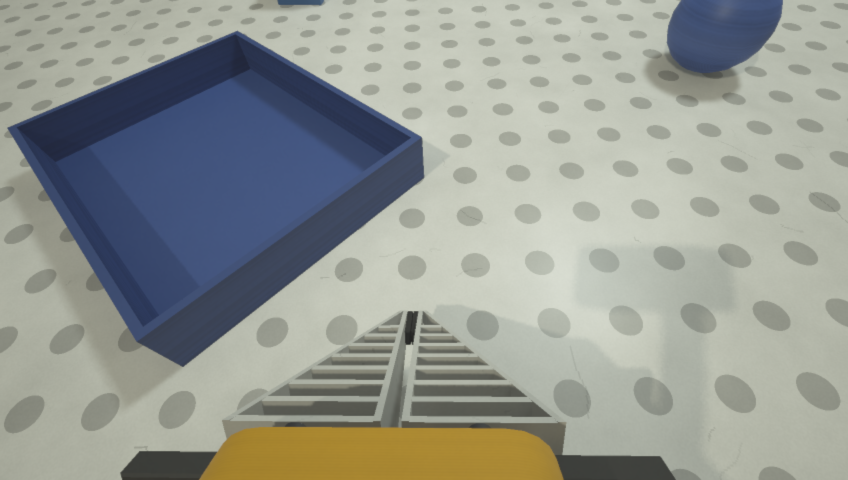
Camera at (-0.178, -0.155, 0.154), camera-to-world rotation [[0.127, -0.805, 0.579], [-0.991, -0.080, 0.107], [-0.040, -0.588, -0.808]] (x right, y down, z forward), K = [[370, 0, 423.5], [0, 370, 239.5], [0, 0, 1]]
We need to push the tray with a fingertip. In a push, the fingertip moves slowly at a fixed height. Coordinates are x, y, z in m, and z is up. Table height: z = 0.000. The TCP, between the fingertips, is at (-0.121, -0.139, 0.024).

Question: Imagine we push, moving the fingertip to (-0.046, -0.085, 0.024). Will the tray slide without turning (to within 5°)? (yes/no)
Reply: no

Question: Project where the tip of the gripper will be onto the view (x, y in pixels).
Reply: (331, 170)

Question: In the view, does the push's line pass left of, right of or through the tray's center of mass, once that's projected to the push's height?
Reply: Right of it
